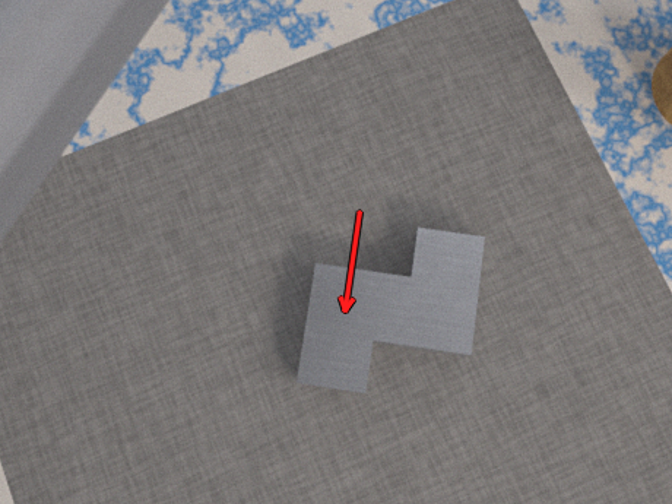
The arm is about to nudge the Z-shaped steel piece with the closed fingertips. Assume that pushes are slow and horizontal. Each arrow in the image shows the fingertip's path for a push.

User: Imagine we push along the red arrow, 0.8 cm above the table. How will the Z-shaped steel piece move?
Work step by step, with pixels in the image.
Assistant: The push goes from (359, 212) to (345, 310).
In the image, it goes mostly down.
The center of mass is at (391, 310).
The push's line passes left of the center of mass.
Pushing down, left of the center of mass, turns it counterclockwise.
Answer: It slides, and turns counterclockwise by about 25° (seen from above).
